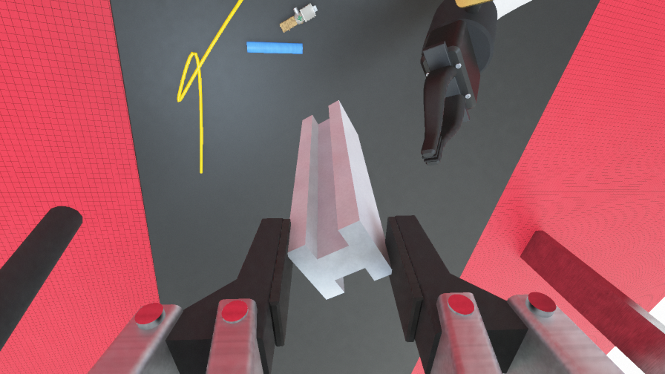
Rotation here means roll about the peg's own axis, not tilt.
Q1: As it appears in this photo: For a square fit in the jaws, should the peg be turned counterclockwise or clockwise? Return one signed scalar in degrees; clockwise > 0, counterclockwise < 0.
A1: 29.0
